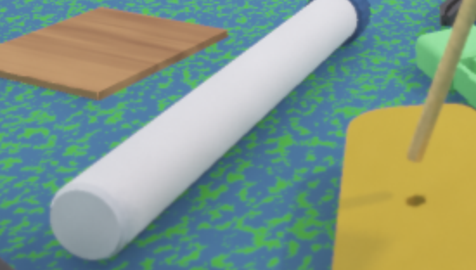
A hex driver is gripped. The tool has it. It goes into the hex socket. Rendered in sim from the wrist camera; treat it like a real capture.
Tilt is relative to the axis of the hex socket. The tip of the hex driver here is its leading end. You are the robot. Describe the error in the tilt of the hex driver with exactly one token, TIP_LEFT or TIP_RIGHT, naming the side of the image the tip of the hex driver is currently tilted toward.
TIP_LEFT

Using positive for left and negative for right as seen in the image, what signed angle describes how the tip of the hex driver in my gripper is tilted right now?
20°

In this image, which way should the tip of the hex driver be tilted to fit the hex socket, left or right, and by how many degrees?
Right, 20 degrees

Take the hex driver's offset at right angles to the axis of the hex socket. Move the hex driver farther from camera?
No

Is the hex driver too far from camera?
Yes

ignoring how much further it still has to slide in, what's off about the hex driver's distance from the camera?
it's too far
